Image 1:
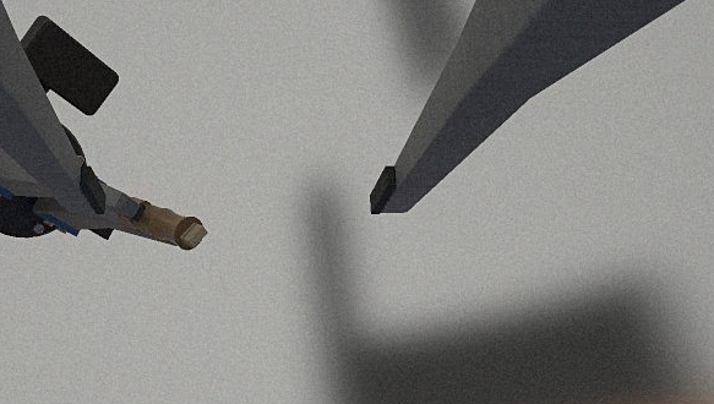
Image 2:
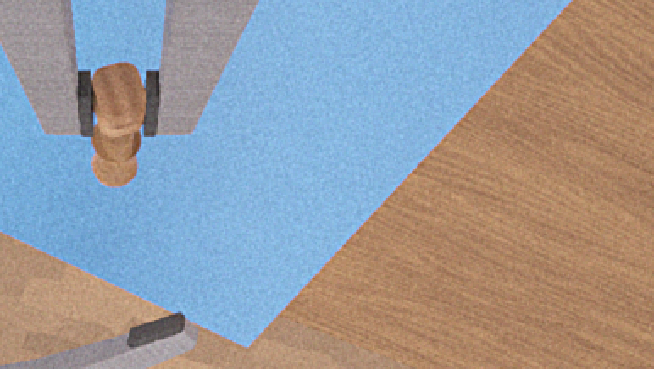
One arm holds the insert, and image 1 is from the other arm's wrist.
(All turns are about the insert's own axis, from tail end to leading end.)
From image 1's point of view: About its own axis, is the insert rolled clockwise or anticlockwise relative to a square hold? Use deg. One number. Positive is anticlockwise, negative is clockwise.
-16
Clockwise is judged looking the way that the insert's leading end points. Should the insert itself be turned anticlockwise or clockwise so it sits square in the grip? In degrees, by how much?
clockwise, 16 degrees
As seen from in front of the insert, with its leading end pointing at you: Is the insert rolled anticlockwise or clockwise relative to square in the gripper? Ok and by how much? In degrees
clockwise, 16 degrees
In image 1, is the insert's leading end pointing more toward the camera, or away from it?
toward
